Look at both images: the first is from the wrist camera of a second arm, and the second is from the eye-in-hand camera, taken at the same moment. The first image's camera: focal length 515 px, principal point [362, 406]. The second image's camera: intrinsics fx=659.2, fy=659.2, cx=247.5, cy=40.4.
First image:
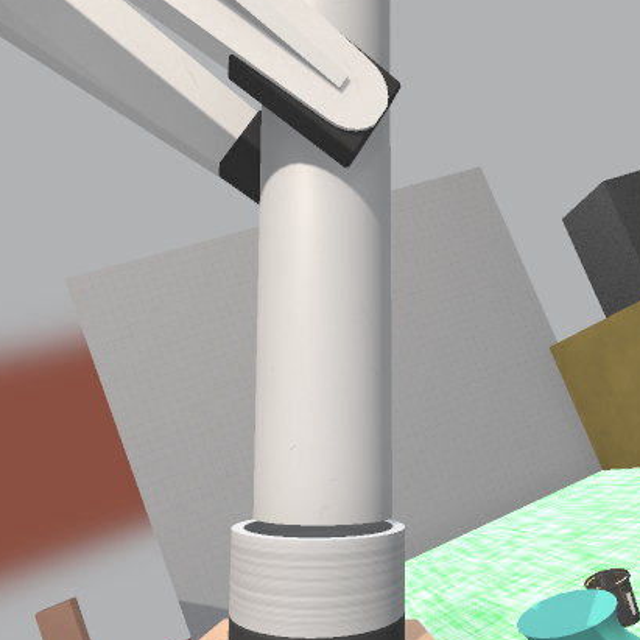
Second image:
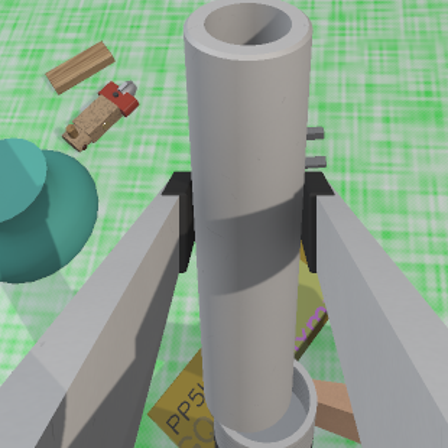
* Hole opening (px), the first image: [319, 525]
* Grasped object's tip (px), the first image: [323, 516]
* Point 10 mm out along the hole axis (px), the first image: [319, 469]
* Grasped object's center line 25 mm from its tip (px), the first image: [324, 387]
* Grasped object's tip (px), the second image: [248, 387]
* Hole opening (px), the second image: [265, 396]
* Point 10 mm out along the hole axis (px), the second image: [266, 376]
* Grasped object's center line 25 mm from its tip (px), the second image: [248, 335]
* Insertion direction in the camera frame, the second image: [-0.01, 0.86, 0.51]
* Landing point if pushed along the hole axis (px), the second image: [247, 389]
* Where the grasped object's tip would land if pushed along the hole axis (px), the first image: [323, 521]
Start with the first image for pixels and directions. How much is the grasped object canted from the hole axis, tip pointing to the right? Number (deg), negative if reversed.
0
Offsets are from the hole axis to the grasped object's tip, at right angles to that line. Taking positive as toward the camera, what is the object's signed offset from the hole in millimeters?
-5.5 mm
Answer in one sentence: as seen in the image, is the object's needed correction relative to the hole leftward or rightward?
Its needed correction is leftward.
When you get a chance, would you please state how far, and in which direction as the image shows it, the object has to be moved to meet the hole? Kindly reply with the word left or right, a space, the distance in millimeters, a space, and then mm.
left 0.8 mm
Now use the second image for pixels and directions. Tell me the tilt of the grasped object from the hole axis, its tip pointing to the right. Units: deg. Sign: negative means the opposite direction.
1
